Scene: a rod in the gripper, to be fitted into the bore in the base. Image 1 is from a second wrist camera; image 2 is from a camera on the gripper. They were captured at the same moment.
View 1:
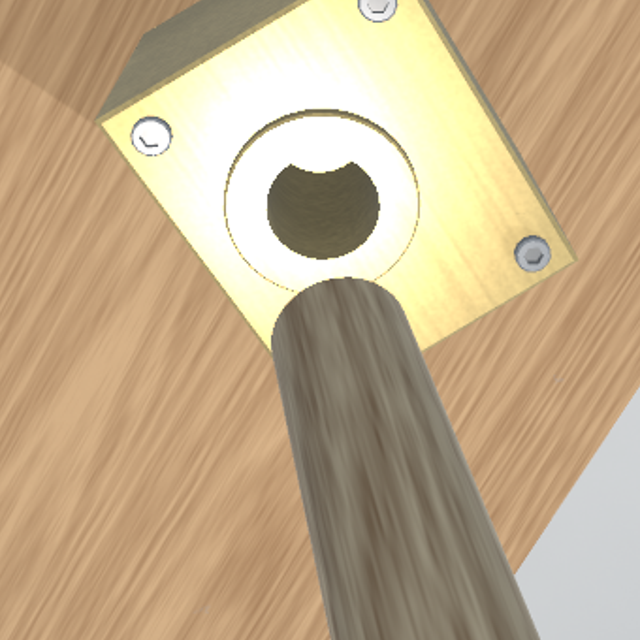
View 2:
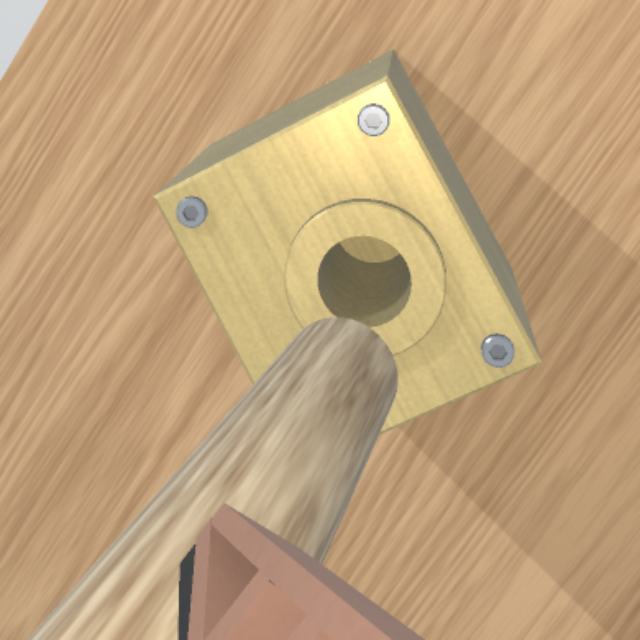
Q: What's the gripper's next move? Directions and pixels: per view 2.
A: Swing the rod's tail end 7° right and 3° to the far side, pivoting on its tip. Move the rod 1 mm right. Then guide it straight in.
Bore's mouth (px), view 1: (323, 207)
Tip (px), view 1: (340, 338)
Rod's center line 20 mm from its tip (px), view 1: (371, 439)
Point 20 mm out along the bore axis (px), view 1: (326, 259)
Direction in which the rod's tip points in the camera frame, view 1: [-0.30, -0.39, 0.87]
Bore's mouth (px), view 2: (364, 281)
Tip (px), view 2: (340, 374)
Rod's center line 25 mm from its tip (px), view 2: (299, 438)
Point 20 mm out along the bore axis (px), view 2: (358, 319)
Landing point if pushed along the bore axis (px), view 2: (357, 280)
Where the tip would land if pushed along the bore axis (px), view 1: (331, 207)
